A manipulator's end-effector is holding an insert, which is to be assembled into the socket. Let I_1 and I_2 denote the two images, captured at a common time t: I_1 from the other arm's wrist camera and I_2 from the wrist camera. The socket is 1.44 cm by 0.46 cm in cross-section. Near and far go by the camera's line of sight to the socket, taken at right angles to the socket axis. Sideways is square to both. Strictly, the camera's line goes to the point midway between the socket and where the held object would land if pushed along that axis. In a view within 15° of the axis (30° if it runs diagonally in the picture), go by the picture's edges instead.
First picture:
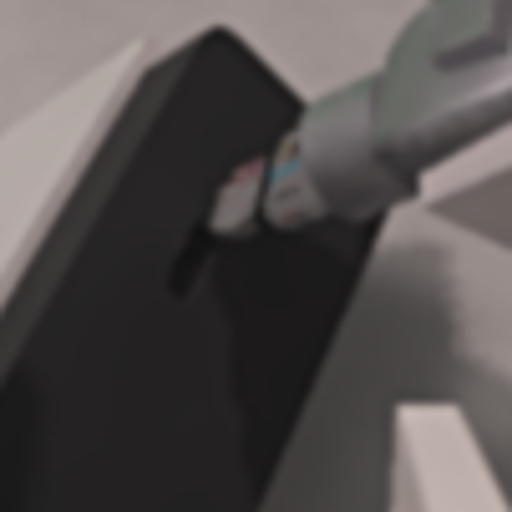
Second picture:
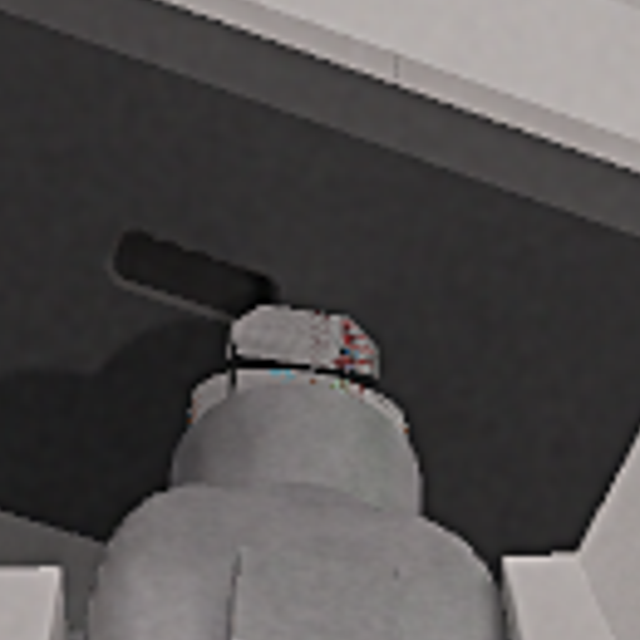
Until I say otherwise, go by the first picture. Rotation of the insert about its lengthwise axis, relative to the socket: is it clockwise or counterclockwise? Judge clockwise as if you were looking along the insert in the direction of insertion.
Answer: counterclockwise

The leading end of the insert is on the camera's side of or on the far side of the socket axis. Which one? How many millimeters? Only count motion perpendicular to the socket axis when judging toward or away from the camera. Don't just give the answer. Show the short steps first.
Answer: The first picture: tip at [220, 211], socket at [193, 259]
The second picture: tip at [302, 320], socket at [194, 280]
Let g be the gap along the axis, d the offset away from the first picture's camera, and s the offset downward in the first picture
s ≈ -4.7 mm
In the first picture it looks 7.2 mm out along the axis: 0.69 g + 0.72 d + 0.01 s = 7.2
In the second picture it looks 9.9 mm across the axis (right is positive): 0.77 d - 0.64 s = 9.9
Solving: g = 1.2 mm, d = 9.0 mm
So: 9.0 mm to the far side

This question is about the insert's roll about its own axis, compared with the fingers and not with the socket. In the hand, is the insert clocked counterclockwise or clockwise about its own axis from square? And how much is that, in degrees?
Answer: 10° clockwise

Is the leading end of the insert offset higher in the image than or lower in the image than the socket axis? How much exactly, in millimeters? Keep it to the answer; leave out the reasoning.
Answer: 4.7 mm higher

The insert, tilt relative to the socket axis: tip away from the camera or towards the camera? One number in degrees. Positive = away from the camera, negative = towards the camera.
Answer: -1
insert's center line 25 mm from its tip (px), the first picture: [335, 160]
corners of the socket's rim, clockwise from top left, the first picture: [200, 217], [220, 236], [186, 302], [165, 283]
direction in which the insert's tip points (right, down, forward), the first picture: [-0.62, 0.18, 0.76]
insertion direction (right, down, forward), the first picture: [-0.58, 0.21, 0.79]
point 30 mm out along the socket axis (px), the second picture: [175, 445]
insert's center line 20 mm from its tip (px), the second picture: [297, 440]
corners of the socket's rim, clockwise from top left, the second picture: [123, 230], [280, 283], [262, 328], [107, 276]
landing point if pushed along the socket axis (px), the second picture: [303, 314]
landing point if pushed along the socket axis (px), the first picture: [216, 213]
